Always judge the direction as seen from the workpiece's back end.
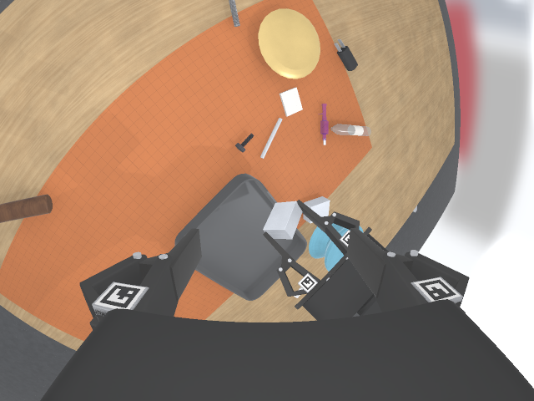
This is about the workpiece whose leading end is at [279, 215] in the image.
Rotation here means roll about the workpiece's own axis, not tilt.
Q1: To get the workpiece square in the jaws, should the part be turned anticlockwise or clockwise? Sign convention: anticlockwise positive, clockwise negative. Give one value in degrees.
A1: 31
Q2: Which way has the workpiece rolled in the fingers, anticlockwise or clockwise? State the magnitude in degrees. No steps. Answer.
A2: 31° clockwise
